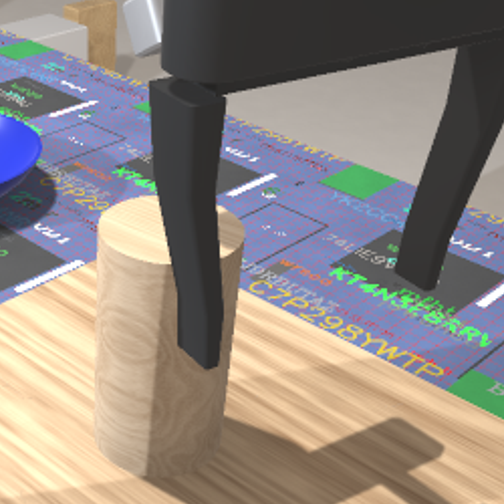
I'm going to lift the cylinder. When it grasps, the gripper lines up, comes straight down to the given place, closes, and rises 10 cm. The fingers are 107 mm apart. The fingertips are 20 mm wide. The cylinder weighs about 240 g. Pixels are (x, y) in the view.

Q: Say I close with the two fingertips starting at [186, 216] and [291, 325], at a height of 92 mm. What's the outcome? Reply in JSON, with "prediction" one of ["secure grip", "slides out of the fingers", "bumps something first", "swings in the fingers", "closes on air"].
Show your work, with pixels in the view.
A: Way in: clear.
The fingers overlap it by 27 mm from their tips.
They meet a corner or a slope.
That's too steep for friction to hold.
Answer: {"prediction": "slides out of the fingers"}
